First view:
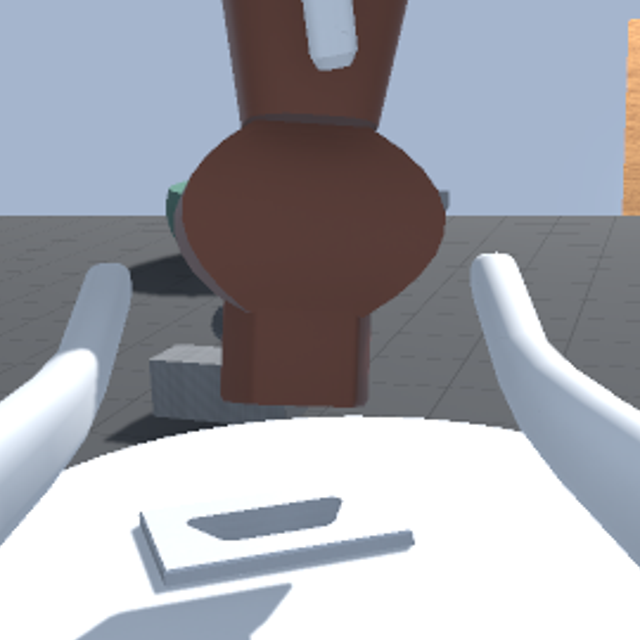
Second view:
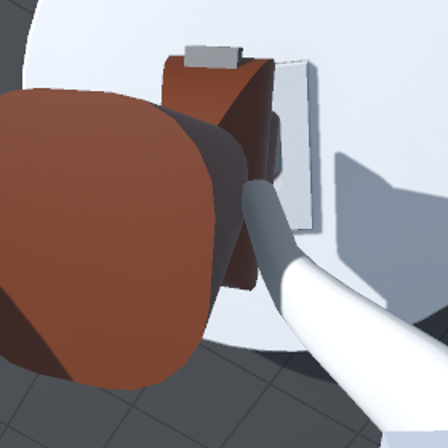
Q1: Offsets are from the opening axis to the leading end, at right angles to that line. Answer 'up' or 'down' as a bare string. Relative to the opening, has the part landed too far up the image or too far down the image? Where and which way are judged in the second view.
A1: up
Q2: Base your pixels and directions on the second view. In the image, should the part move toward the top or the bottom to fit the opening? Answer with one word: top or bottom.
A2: bottom
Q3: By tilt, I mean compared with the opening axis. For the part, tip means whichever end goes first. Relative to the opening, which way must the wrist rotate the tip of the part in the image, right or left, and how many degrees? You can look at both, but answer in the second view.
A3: Left, 15 degrees
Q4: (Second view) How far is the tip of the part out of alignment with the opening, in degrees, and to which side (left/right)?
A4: 15 degrees, right
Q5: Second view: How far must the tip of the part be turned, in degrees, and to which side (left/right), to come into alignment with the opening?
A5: 15 degrees, left
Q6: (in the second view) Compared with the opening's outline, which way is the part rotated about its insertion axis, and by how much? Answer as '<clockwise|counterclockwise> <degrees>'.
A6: clockwise 7
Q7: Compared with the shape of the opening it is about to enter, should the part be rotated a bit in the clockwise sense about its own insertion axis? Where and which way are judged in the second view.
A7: No
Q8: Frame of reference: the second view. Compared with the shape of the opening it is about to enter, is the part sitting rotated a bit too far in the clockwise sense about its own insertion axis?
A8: Yes
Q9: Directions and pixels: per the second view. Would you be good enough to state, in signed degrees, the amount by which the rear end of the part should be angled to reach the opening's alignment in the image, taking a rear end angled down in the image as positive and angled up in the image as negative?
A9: +7°
